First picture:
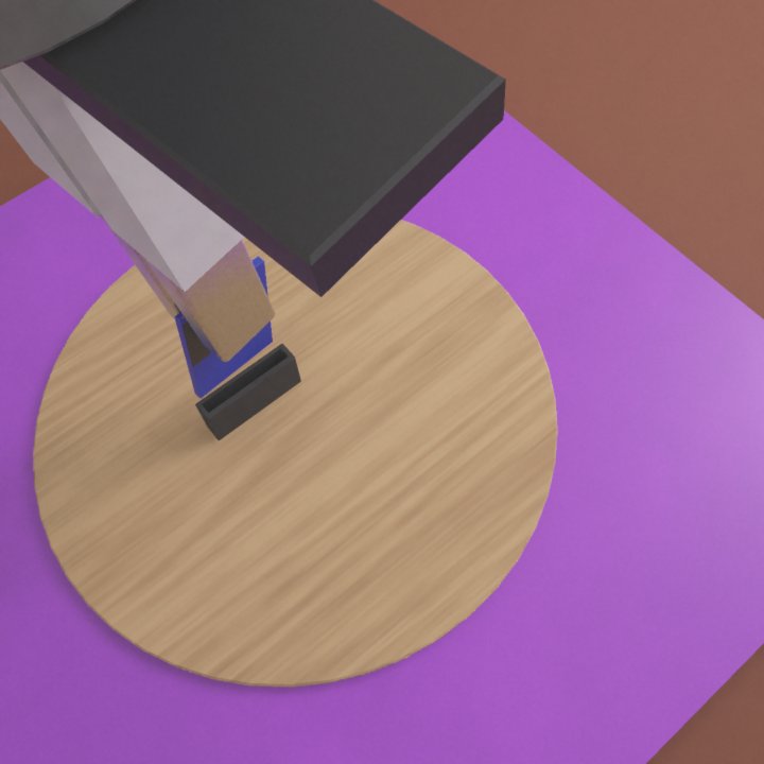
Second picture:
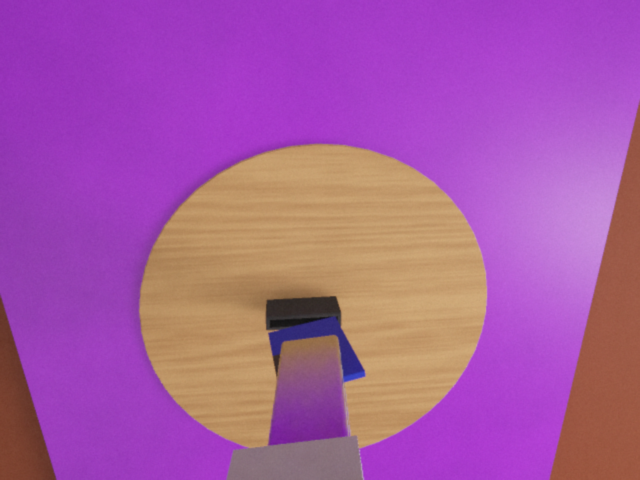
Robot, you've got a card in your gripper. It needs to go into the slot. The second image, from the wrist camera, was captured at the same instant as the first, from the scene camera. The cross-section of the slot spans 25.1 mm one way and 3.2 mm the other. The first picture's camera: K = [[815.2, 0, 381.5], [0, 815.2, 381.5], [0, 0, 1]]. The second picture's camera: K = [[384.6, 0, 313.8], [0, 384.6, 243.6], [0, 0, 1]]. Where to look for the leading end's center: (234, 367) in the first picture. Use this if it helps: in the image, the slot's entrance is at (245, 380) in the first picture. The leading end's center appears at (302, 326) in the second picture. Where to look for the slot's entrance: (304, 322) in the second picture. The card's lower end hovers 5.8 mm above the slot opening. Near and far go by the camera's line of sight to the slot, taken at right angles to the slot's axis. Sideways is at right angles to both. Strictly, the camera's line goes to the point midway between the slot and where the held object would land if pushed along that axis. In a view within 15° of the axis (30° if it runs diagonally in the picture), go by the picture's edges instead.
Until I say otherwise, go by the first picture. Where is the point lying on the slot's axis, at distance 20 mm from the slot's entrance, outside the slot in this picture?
(230, 341)

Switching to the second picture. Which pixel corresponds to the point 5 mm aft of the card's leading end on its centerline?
(305, 334)

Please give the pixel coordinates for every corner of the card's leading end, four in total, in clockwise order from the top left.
(267, 332), (334, 316), (335, 321), (269, 337)

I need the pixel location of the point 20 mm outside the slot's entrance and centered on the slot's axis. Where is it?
(308, 354)

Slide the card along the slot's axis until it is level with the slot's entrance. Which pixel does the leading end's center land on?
(301, 318)

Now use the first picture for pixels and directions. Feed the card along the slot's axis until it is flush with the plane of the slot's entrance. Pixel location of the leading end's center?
(239, 378)

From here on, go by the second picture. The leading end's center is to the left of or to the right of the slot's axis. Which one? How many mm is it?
Left, 0.8 mm

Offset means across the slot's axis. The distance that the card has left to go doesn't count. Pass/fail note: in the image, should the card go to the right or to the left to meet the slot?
To the right

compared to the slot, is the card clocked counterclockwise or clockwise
counterclockwise

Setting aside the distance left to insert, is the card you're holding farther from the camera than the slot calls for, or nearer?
Nearer

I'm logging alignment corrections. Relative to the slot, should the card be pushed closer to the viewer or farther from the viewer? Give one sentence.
It should be pushed farther from the viewer.

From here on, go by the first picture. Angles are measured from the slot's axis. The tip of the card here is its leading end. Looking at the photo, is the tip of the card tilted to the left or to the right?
To the left.

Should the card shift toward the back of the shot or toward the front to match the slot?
Toward the front

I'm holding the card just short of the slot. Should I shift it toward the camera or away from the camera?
I should shift it toward the camera.
